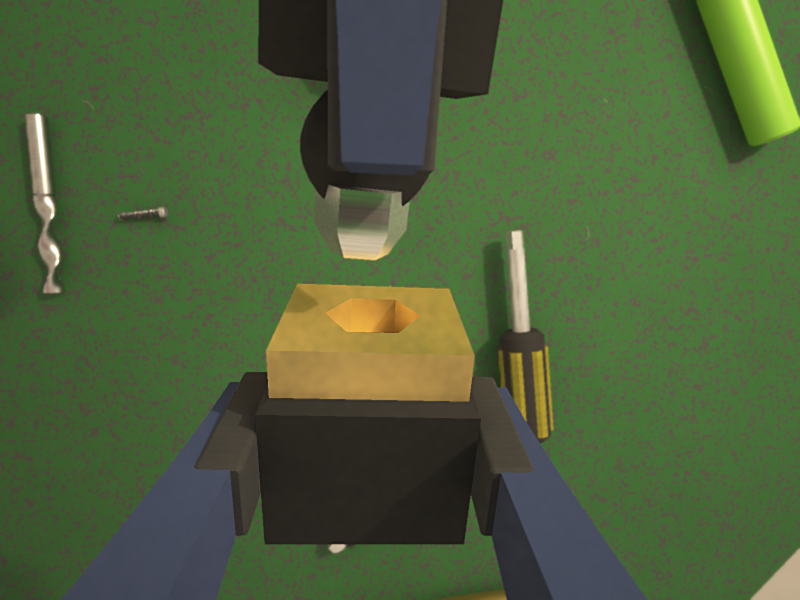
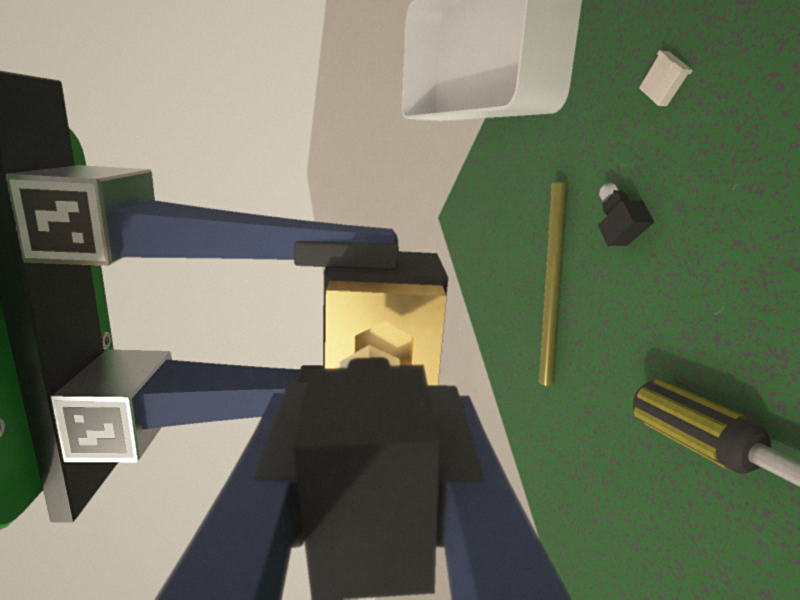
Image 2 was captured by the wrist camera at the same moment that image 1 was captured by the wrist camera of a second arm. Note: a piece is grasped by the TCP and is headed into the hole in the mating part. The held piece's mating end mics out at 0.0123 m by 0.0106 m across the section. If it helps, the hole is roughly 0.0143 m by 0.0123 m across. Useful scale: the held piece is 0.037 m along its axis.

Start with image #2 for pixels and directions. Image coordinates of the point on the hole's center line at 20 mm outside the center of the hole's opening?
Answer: [384, 402]
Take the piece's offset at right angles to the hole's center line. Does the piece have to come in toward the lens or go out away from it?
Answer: out
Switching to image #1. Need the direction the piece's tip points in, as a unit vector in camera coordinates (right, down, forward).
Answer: [-0.11, 0.93, 0.34]
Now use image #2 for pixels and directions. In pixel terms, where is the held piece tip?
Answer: [370, 364]
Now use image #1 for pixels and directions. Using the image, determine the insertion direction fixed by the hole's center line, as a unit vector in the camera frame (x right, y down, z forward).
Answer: [-0.05, 0.93, 0.37]
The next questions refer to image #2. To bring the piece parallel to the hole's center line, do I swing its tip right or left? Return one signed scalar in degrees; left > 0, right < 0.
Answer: -1.2
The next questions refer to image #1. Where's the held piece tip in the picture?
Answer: [358, 251]
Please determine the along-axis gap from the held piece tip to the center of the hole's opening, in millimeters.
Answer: 10.4 mm
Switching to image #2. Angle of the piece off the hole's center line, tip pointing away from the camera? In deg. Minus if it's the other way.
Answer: -3.6
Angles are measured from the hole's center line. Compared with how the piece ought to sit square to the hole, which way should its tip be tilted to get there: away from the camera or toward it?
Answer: Away from the camera
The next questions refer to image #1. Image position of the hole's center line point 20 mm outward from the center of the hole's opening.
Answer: [377, 177]
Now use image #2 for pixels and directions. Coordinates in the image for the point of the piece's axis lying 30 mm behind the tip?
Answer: [370, 482]
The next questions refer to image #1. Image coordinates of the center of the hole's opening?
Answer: [373, 314]
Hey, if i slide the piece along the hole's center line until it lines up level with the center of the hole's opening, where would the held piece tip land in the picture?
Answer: [357, 321]
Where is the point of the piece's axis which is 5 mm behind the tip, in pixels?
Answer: [361, 215]
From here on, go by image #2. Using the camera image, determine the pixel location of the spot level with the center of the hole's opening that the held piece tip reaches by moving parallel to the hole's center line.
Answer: [371, 342]
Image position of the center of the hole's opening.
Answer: [383, 352]
